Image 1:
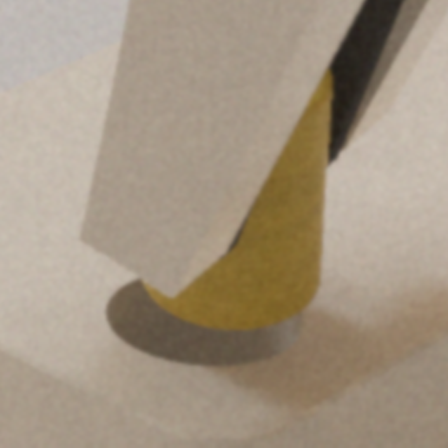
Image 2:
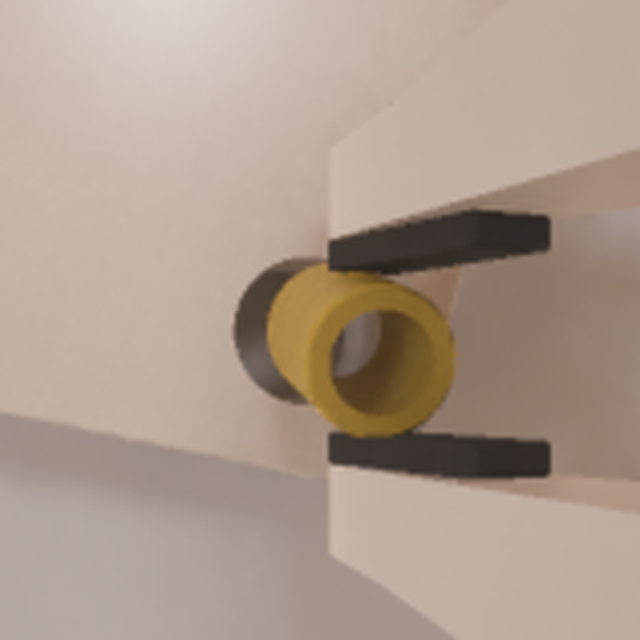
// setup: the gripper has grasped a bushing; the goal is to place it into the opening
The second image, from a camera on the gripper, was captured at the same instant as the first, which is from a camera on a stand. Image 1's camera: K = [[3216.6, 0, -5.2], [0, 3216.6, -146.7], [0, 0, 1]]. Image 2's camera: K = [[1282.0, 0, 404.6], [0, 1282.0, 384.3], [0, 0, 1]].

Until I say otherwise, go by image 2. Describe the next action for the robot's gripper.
Tilt the bushing's tail end 3 degrees to the left and 10 degrees toward the top of the picture, pivoting on its leading end. Shift the bushing 1.7 mm to the left. Then slide it straight in.
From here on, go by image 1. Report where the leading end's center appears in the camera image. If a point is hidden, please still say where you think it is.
(231, 272)
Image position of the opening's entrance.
(204, 316)
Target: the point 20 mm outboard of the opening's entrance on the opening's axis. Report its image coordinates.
(221, 34)
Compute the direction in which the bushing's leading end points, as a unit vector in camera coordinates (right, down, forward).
[0.01, 0.85, 0.52]
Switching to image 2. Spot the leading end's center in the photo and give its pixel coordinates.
(335, 330)
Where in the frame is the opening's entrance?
(308, 331)
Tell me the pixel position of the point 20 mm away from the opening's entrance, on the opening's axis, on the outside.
(349, 323)
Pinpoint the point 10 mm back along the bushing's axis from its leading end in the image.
(364, 350)
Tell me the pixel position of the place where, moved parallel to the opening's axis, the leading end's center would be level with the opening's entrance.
(328, 331)
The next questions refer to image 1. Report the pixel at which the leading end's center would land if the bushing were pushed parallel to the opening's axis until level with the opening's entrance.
(228, 323)
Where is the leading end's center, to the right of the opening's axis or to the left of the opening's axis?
right
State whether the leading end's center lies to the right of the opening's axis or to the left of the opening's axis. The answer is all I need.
right
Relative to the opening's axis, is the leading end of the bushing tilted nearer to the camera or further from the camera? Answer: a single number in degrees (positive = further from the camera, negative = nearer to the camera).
11
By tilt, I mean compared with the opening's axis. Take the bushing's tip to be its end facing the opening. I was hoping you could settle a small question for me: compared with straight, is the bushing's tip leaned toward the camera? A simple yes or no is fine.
No
